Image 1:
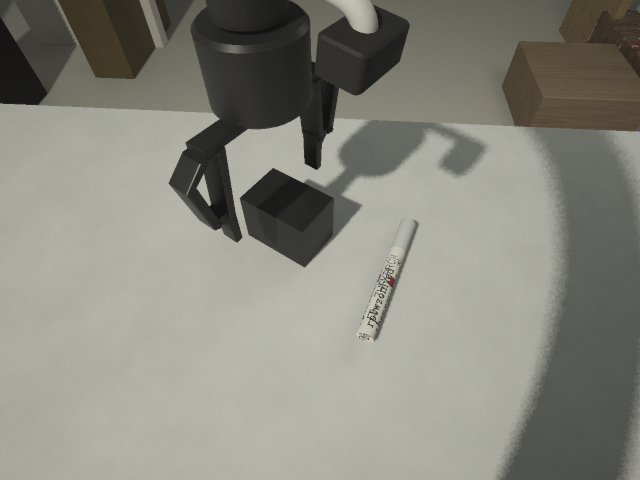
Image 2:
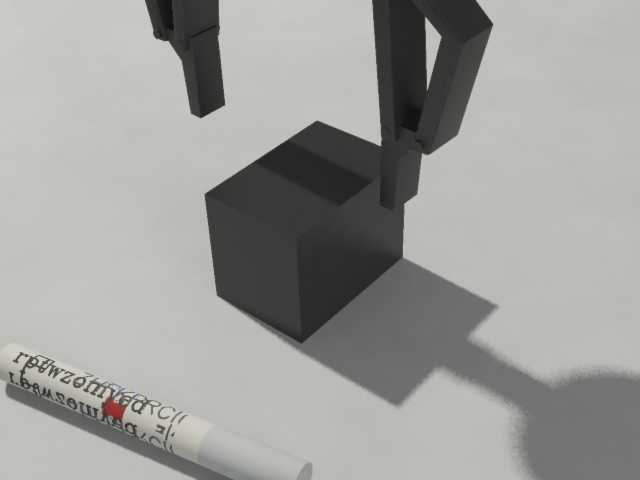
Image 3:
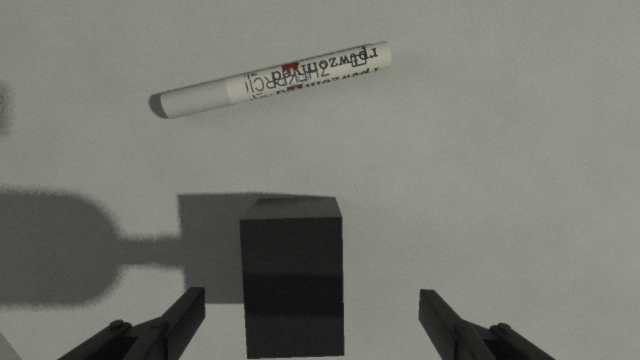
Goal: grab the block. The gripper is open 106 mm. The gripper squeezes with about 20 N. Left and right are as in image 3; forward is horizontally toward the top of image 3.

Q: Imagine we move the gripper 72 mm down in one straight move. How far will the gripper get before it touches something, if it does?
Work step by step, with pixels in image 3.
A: Path of the gripper's tip: [312, 303] to [313, 253]
Height above the table: 64 mm to -9 mm
After 65 mm, a finger hits the table at [235, 244].
Answer: About 65 mm
